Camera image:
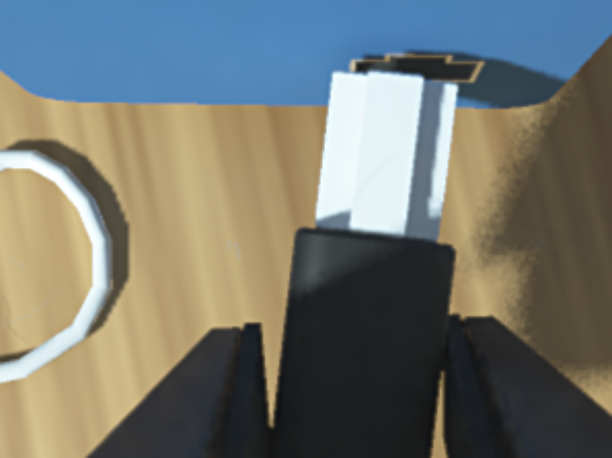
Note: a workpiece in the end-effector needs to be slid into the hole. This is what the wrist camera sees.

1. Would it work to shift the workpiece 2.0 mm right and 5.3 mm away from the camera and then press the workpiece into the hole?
No. Tilt the workpiece's rear end 6 degrees right and 5 degrees toward the camera, pivoting on its tip. Then make that move, and guide it straight in.
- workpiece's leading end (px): (394, 81)
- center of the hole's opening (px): (414, 70)
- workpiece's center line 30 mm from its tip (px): (357, 388)
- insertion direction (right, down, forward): [0.03, -1.00, 0.08]
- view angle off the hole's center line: 75 degrees
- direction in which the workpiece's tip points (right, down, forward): [0.12, -0.99, -0.02]
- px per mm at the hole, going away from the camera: 2.5
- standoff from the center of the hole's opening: 2.4 mm
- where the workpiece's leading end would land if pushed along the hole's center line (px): (394, 57)
